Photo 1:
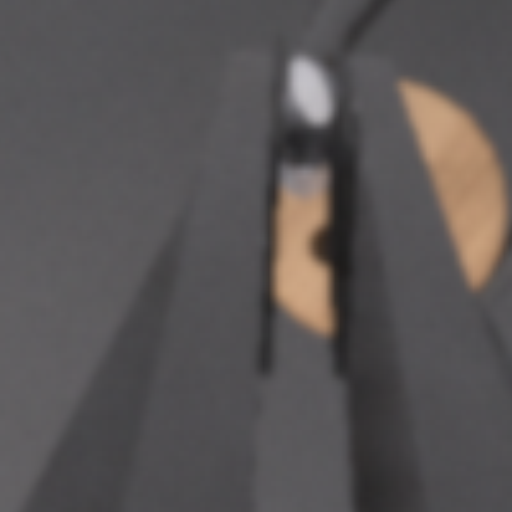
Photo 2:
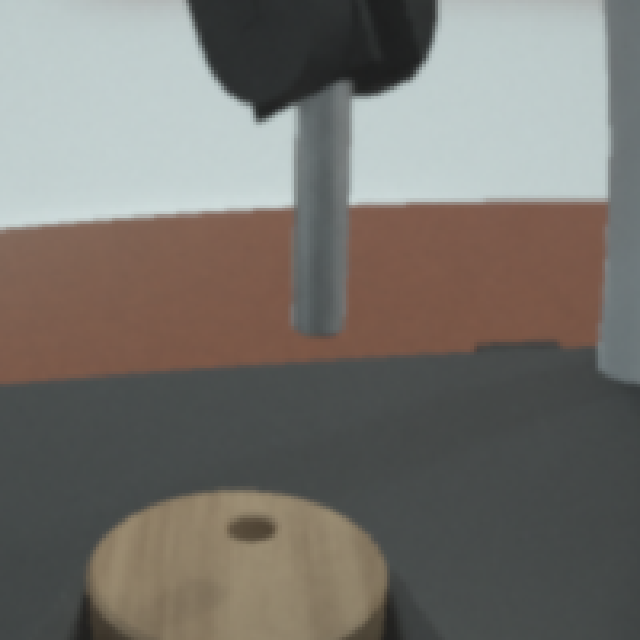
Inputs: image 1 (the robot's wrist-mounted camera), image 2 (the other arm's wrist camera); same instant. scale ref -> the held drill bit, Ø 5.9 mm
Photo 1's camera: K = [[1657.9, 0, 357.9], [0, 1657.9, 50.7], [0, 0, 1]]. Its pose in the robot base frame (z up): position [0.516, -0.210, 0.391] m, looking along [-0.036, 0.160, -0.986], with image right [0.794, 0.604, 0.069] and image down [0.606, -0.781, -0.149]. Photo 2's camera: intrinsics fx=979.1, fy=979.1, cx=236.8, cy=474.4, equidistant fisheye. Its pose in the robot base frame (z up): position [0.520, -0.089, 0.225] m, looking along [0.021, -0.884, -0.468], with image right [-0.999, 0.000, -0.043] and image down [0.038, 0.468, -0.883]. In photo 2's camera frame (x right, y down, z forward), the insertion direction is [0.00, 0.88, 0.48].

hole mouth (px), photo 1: (331, 244)
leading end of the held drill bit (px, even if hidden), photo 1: (304, 174)
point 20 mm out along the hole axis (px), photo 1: (335, 233)
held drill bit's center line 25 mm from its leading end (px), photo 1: (306, 149)
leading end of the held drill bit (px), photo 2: (317, 330)
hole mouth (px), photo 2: (251, 527)
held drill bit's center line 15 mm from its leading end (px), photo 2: (321, 200)
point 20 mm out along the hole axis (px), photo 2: (252, 382)
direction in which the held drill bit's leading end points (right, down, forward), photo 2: [0.00, 0.88, 0.48]
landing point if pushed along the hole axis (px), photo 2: (309, 538)
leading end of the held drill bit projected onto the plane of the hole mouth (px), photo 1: (302, 196)

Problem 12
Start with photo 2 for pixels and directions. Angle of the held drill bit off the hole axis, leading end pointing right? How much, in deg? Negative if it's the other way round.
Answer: 0.0

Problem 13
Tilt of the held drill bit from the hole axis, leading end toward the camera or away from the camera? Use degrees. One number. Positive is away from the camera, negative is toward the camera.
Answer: 0.0

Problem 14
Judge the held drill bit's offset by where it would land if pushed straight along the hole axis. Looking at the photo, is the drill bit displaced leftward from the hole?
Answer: No

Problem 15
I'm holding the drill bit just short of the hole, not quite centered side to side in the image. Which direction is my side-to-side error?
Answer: Rightward.

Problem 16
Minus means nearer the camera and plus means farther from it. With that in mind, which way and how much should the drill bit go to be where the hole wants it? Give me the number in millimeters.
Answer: +2.4 mm

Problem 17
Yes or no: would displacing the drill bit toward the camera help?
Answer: No
